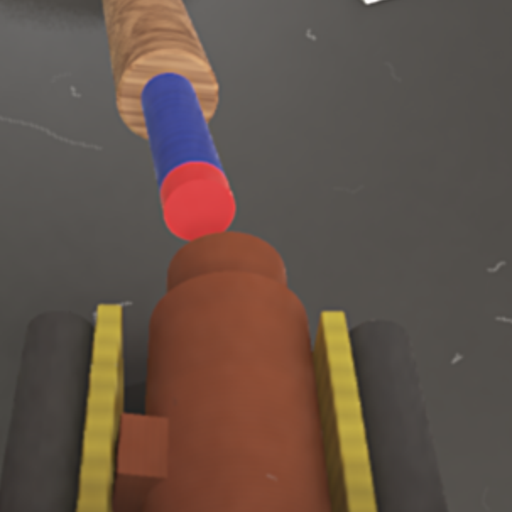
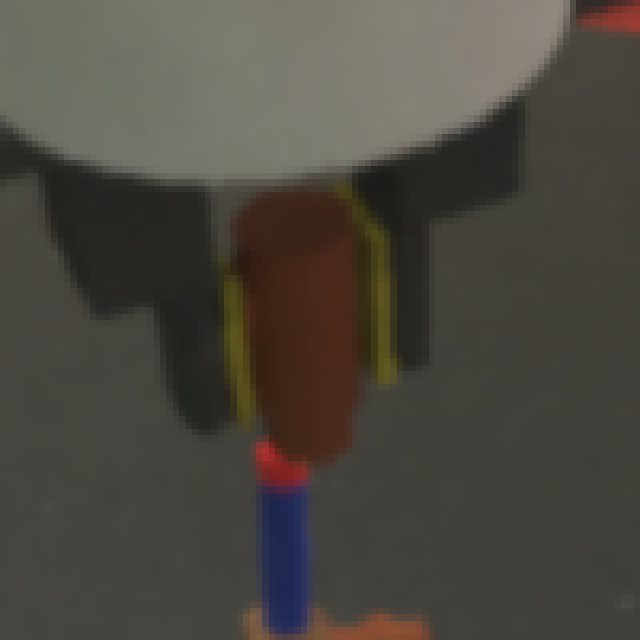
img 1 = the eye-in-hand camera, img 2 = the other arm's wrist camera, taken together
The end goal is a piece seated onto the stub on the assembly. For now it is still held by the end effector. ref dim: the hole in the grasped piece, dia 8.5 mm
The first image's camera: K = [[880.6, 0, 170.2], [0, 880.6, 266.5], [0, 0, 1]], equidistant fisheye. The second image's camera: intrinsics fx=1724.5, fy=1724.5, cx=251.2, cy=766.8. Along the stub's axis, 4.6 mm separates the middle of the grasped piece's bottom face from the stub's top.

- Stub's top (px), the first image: (199, 210)
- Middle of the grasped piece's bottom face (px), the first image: (226, 275)
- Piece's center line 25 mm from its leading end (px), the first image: (233, 461)
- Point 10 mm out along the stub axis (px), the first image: (213, 259)
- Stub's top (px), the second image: (282, 450)
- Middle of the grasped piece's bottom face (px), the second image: (310, 438)
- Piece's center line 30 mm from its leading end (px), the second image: (296, 269)
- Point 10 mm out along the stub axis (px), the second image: (281, 392)
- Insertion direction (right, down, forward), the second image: [0.03, 0.76, 0.65]
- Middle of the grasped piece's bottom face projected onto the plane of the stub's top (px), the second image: (311, 465)
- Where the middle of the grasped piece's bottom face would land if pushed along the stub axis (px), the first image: (219, 253)
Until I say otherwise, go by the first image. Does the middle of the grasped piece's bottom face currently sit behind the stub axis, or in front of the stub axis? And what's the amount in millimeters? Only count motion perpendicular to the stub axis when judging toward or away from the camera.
Behind, 6.2 mm
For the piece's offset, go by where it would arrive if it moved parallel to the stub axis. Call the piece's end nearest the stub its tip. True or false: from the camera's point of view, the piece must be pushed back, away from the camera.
False
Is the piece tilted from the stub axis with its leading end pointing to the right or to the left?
Right
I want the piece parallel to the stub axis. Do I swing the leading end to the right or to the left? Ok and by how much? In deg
Left, 9.0°
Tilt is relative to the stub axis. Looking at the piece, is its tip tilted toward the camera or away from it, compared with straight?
toward
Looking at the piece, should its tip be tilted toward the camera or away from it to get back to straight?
away
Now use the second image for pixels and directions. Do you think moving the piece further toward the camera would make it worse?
Yes
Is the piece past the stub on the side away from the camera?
No
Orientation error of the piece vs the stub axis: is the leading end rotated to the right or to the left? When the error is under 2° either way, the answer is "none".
Right
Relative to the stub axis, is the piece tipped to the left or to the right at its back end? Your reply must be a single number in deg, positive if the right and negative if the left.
-3.6
